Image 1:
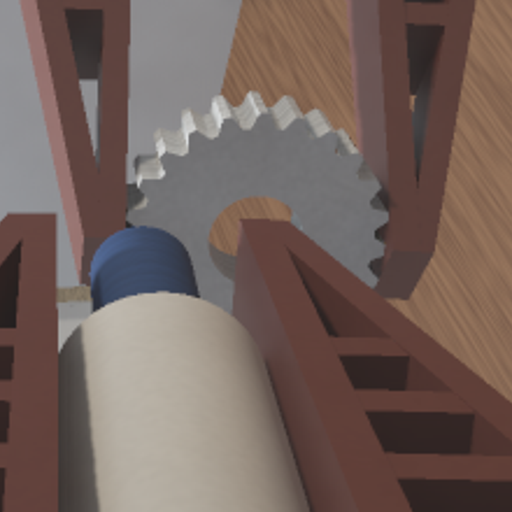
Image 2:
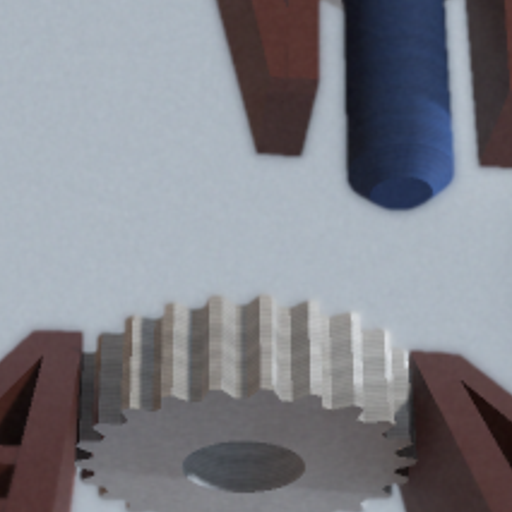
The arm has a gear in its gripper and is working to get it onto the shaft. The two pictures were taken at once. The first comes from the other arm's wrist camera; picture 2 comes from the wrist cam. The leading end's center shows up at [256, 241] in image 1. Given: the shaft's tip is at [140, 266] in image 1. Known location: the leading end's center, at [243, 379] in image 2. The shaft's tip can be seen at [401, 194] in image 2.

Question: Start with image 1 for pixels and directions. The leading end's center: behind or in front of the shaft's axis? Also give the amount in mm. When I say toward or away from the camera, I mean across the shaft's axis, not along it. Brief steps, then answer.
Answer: Image 1: leading end at [256, 241], shaft at [140, 266]
Image 2: leading end at [243, 379], shaft at [401, 194]
Let g be the gap along the axis, d the offset away from image 1's camera, and s the offset to the right in image 1
s ≈ 11.4 mm
In image 1 it looks 0.9 mm out along the axis: 0.37 g - 0.92 d + 0.11 s = 0.9
In image 2 it looks 14.2 mm out along the axis: 0.83 g + 0.49 d - 0.28 s = 14.2
Solving: g = 16.8 mm, d = 7.1 mm
Answer: behind, 7.1 mm

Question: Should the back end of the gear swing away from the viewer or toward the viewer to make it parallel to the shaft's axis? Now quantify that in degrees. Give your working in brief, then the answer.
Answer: Leading end at [256, 241]
10 mm back along its center line: [243, 208]
If it were straight, that would be at [244, 209]
The difference has a component of 1.5 px toward the viewer
At about 8.61 px/mm, that's 1.5 / 8.61 = 0.2 mm
Its back end leans asin(0.2 / 10) = 1° that way, so its leading end points away from the viewer
Answer: away, 1°

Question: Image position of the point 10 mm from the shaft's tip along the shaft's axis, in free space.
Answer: [135, 228]

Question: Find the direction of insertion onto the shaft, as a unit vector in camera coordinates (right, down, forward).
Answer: [0.00, 0.37, -0.93]

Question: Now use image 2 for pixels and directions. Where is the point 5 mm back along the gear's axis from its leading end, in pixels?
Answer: [243, 433]

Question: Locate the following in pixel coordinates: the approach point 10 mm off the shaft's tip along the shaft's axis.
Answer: [405, 296]

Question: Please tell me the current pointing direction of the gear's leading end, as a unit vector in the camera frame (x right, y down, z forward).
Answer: [0.03, -0.90, 0.43]

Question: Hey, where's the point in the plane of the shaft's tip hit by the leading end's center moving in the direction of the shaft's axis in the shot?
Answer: [245, 209]

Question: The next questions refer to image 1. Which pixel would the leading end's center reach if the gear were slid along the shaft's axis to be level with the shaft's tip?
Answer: [278, 305]

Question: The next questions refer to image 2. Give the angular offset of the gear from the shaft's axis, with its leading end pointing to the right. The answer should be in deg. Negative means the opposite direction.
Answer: -1
